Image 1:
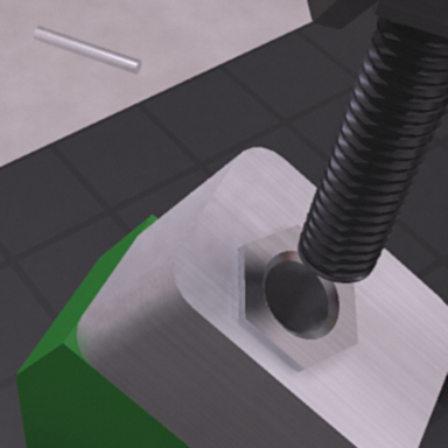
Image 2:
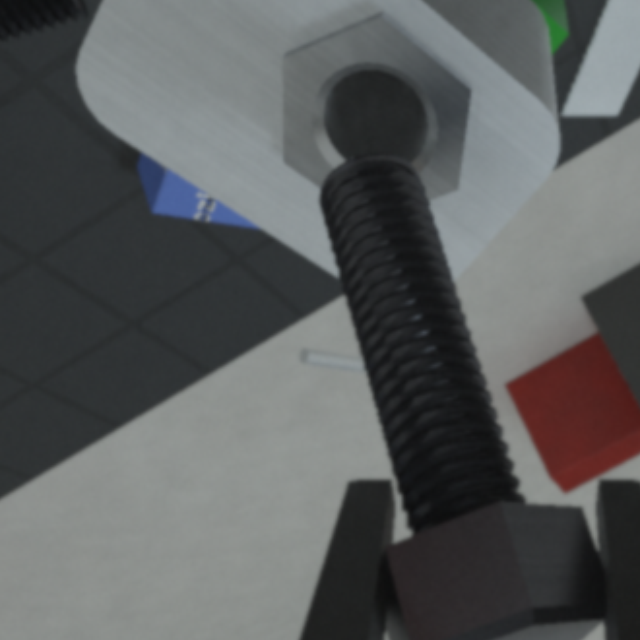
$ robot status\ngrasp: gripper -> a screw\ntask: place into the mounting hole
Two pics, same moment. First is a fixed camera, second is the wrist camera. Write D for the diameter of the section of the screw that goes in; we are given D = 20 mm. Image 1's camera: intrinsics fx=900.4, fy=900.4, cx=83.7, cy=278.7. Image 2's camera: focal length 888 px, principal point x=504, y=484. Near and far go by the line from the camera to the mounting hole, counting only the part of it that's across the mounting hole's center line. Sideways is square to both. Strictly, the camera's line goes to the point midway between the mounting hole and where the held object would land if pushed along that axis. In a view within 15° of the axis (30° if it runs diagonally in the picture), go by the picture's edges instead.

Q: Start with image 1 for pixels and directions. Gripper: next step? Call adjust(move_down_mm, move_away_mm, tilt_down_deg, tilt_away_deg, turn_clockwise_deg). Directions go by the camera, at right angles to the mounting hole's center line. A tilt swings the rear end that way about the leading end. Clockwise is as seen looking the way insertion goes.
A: adjust(4.7, -2.0, 28, 7, 0)
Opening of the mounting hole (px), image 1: x=301, y=294
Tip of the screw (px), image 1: x=335, y=255
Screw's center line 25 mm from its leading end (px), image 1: x=365, y=181
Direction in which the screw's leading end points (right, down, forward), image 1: [-0.07, 0.66, 0.74]
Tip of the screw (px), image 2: x=370, y=189
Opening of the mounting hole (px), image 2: x=375, y=127
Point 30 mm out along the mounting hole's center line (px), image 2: x=357, y=202
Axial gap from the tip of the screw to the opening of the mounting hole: 15.0 mm
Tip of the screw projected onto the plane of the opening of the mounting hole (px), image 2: x=378, y=153
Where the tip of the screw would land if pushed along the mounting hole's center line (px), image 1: x=298, y=276
